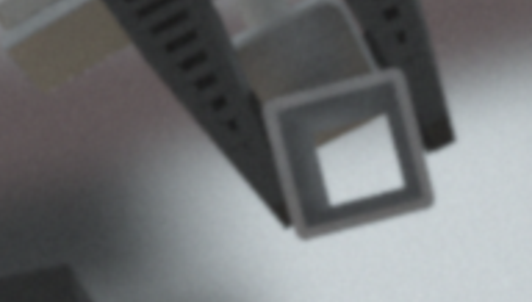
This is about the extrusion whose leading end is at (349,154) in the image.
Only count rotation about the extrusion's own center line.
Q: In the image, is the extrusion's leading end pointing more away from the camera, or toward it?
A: toward

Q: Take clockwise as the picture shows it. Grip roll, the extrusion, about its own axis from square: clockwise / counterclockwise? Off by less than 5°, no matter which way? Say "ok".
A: clockwise

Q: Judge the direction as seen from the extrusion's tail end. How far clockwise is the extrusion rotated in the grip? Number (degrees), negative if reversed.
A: -12.9

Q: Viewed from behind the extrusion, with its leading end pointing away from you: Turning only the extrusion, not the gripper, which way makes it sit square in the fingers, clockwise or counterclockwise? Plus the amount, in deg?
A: clockwise, 12.9°
